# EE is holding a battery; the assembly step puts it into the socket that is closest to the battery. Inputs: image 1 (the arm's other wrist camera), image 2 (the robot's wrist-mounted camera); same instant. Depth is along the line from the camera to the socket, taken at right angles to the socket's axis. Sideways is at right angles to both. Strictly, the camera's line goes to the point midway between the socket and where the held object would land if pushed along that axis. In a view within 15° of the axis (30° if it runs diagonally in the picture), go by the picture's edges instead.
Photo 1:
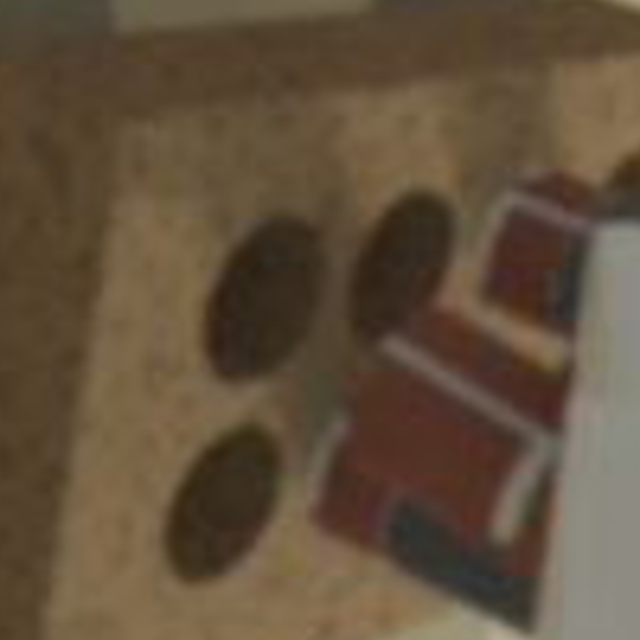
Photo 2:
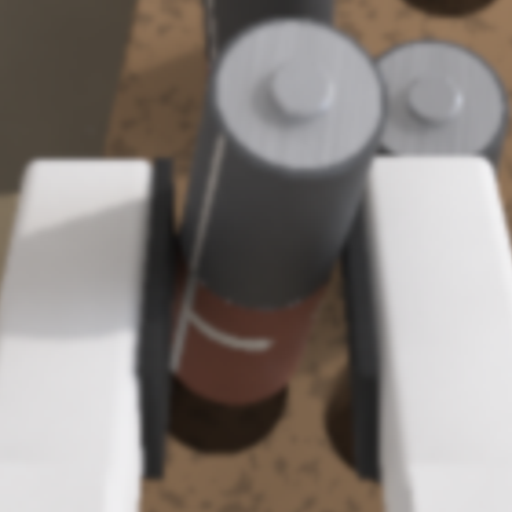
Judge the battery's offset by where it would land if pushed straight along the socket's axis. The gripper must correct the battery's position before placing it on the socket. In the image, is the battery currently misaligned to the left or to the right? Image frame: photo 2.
To the right
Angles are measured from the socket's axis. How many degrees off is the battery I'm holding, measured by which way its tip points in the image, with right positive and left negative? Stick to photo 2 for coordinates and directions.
-7.4°
